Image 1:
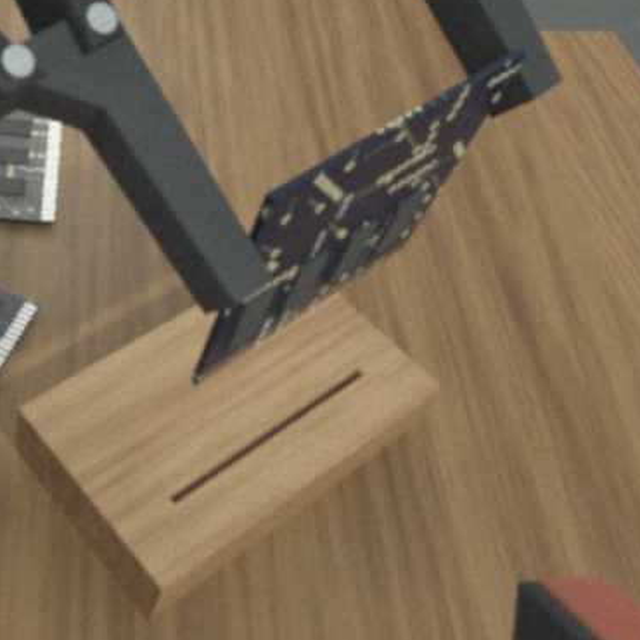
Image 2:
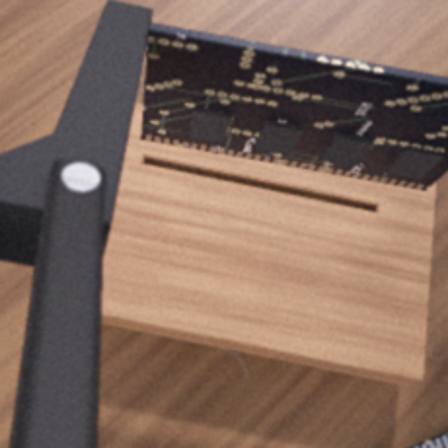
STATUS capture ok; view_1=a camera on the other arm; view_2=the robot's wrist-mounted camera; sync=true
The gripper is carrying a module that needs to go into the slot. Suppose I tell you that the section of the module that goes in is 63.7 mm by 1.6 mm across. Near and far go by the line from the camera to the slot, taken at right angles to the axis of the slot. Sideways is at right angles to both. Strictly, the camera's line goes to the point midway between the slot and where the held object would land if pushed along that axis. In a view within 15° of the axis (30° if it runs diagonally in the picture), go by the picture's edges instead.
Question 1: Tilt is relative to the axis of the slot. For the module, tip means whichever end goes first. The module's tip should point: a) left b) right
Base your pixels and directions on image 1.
b
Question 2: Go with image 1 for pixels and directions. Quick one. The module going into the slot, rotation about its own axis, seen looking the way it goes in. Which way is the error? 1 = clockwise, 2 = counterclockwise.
2
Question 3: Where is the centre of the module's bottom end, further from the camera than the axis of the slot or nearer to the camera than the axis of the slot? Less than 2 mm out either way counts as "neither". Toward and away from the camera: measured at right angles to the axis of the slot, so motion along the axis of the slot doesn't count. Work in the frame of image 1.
further
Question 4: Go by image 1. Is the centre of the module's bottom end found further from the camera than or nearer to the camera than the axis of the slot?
further
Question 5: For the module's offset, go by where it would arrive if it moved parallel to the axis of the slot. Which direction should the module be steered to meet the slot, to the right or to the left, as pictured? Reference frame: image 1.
It should be steered to the right.
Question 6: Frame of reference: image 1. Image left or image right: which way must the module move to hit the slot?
Image right
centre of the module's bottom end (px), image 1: (303, 310)
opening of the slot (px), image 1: (271, 431)
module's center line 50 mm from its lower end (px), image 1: (399, 131)
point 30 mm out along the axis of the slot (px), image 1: (307, 362)
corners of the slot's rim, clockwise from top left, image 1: (171, 494), (356, 369), (361, 375), (177, 500)
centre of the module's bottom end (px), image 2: (284, 162)
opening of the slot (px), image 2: (261, 183)
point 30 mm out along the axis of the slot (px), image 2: (279, 152)
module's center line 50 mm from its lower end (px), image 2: (335, 69)
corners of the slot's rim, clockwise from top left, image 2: (147, 156), (375, 204), (374, 211), (145, 163)
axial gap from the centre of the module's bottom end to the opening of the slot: 42 mm
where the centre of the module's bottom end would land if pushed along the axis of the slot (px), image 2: (257, 205)
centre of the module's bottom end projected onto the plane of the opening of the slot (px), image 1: (255, 413)
